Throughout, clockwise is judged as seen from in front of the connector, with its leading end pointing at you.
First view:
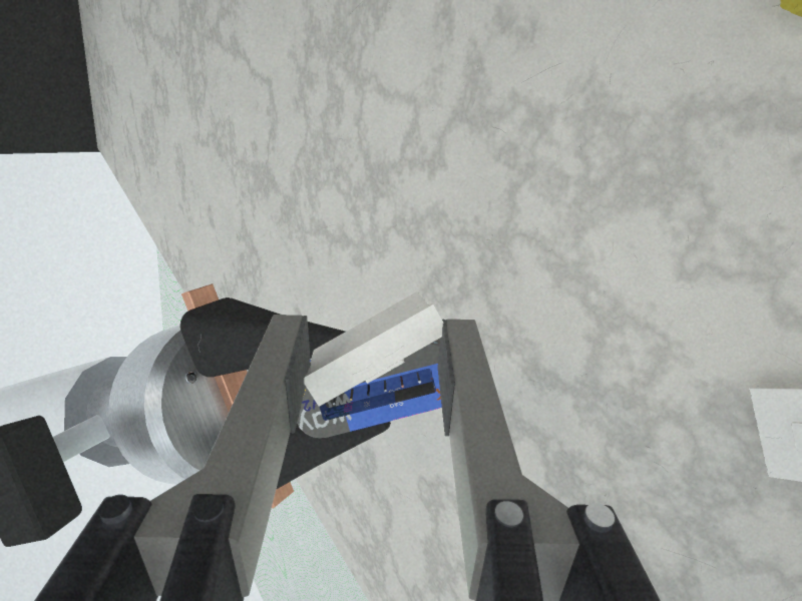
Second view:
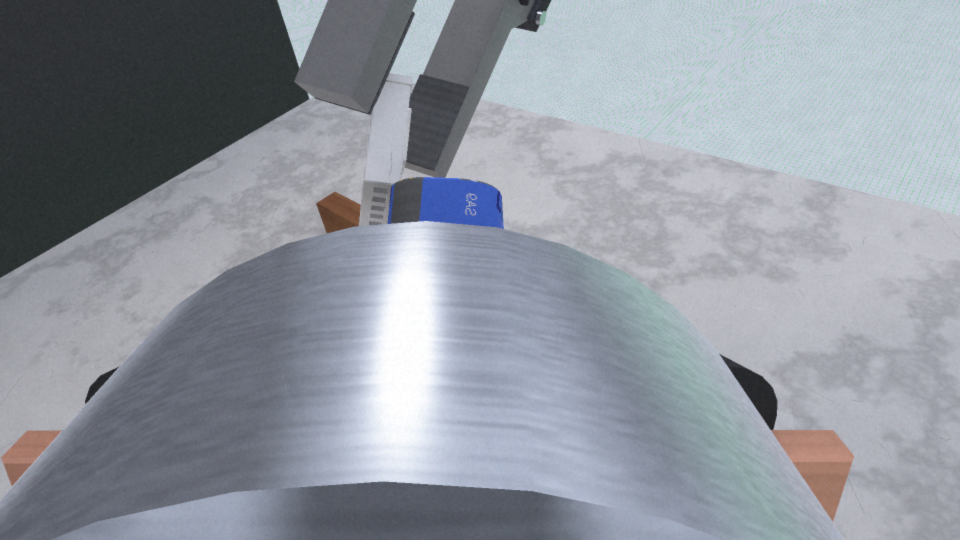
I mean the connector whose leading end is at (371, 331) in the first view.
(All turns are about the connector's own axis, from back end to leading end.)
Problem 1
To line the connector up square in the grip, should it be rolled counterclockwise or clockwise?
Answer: counterclockwise
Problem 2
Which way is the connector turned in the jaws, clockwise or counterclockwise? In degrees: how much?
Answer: clockwise, 31°
